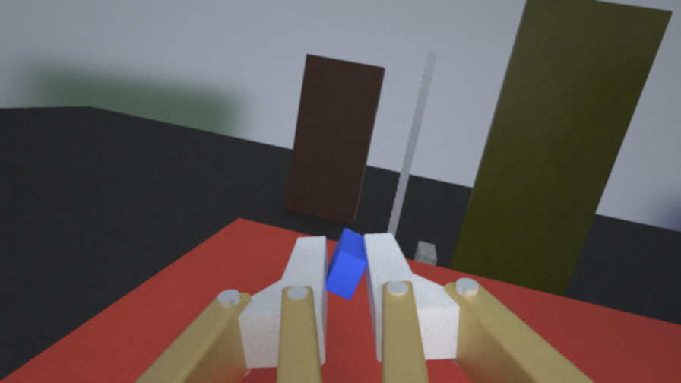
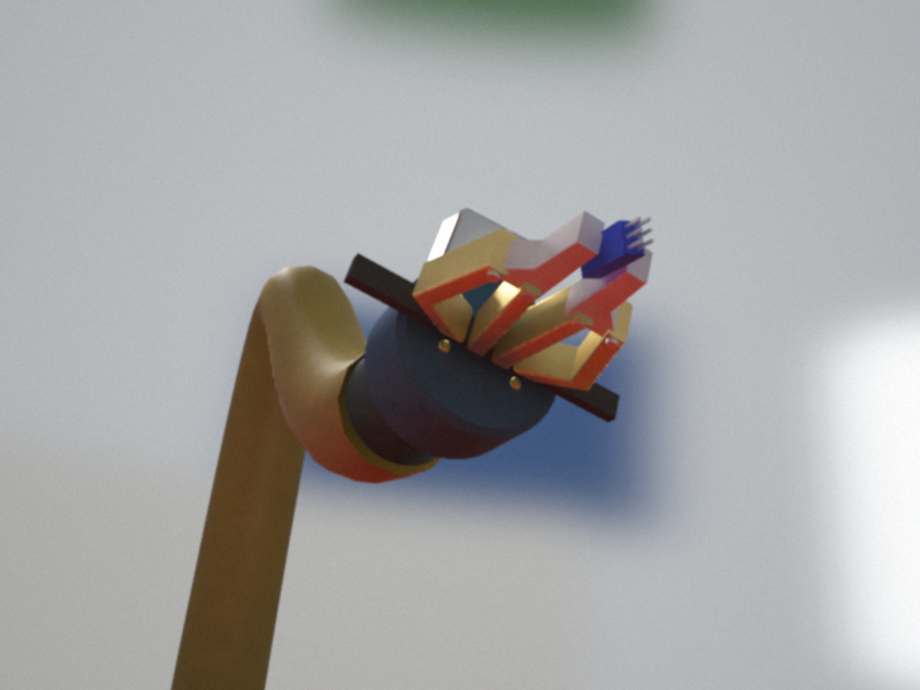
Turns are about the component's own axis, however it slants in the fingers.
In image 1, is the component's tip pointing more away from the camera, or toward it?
Away
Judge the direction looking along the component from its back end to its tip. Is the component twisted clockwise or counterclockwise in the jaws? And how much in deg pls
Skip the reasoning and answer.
Clockwise, 27°
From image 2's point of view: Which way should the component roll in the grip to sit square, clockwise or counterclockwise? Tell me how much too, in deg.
Clockwise, 27°
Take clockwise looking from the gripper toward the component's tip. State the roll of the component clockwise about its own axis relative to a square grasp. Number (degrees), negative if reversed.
27
